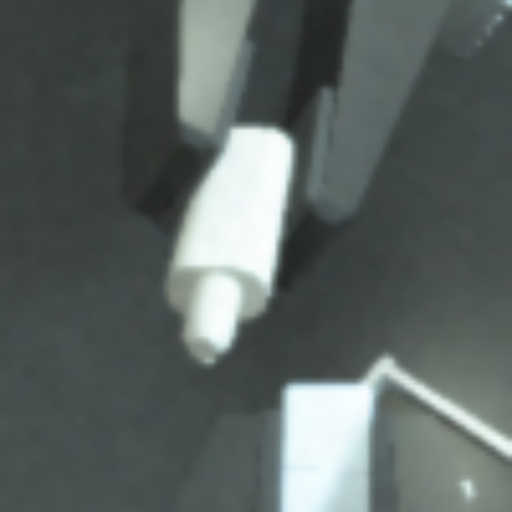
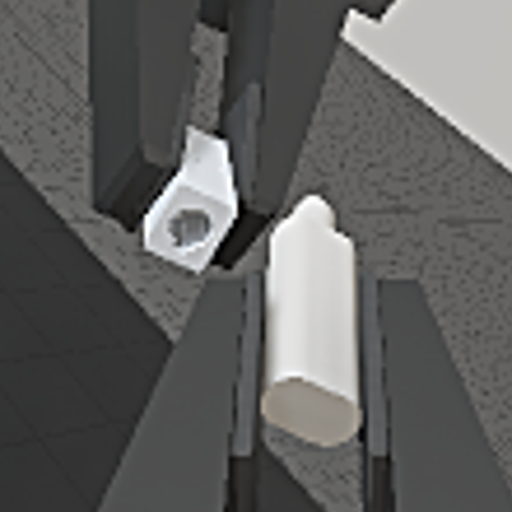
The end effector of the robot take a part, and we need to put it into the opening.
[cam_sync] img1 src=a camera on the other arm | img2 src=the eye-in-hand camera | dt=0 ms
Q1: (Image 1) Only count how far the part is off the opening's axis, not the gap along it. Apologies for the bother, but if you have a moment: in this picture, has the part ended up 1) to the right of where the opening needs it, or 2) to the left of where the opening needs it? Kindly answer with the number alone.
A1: 2
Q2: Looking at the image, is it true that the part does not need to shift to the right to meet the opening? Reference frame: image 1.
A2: No
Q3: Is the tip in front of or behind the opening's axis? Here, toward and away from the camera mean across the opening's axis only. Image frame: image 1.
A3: in front
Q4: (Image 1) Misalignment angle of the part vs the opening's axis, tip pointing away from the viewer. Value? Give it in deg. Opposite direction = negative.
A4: -10.5
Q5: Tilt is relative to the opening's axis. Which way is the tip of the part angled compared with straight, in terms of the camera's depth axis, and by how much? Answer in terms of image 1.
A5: Toward the camera, 10.5°
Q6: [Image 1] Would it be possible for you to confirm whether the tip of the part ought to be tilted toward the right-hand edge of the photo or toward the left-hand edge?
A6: It ought to be tilted toward the right-hand edge.
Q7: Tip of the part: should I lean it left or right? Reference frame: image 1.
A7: Right.
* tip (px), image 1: (204, 348)
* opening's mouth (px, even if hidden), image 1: (327, 416)
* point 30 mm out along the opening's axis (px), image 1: (330, 234)
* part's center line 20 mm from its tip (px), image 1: (228, 244)
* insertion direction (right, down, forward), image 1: [0.02, 0.65, -0.76]
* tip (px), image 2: (313, 205)
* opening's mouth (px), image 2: (190, 228)
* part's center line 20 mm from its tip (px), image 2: (312, 291)
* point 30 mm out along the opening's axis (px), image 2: (201, 344)
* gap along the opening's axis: 1 mm
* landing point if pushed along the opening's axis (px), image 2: (312, 203)
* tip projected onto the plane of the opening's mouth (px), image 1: (203, 354)
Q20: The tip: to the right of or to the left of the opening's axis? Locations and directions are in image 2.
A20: right
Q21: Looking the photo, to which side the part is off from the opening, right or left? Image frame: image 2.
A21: Right
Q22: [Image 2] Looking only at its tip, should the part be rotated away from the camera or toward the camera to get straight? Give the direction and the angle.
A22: Away from the camera, 5.9°
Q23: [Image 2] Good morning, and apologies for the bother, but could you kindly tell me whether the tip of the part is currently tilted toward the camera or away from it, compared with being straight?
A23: Toward
